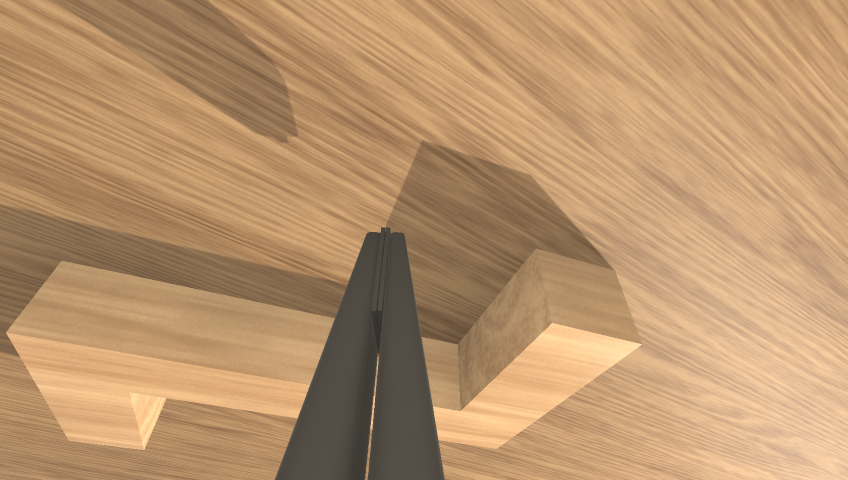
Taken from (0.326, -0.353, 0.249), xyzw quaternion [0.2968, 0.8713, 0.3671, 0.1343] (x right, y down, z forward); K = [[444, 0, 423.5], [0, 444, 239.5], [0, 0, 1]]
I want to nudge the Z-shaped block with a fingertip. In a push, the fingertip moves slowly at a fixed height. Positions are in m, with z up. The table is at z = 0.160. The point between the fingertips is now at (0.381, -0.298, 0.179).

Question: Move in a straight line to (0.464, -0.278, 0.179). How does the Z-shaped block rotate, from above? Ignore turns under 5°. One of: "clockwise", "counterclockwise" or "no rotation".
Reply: counterclockwise

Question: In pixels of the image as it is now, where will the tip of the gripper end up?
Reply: (245, 380)

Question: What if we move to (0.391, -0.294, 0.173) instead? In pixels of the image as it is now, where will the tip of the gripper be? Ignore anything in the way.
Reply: (370, 256)

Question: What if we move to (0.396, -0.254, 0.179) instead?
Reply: (445, 348)
